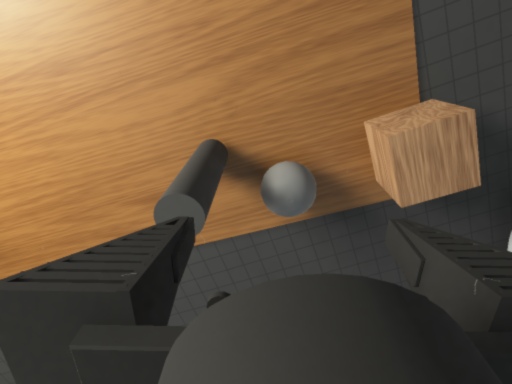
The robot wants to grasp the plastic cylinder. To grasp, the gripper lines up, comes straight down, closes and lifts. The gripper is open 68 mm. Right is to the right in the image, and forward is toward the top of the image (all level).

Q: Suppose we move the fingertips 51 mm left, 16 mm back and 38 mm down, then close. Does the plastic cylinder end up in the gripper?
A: No.

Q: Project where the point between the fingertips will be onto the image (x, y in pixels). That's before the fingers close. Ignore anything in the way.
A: (178, 218)
